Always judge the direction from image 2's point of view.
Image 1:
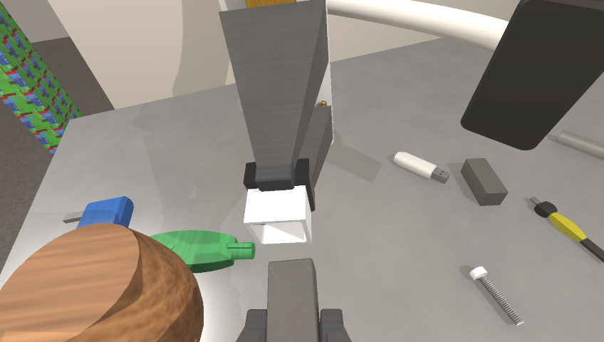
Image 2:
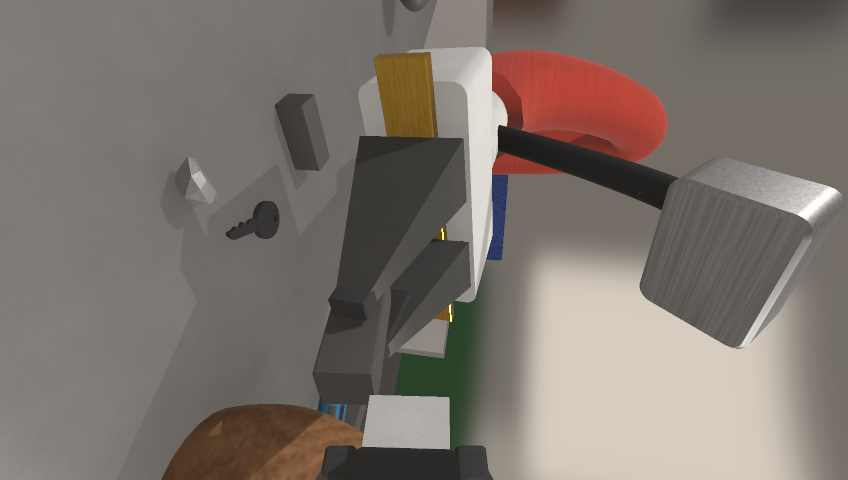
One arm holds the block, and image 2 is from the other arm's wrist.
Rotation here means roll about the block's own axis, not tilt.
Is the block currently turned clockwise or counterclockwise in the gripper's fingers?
Clockwise
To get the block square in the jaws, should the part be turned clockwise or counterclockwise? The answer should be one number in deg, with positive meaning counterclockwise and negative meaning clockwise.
+6
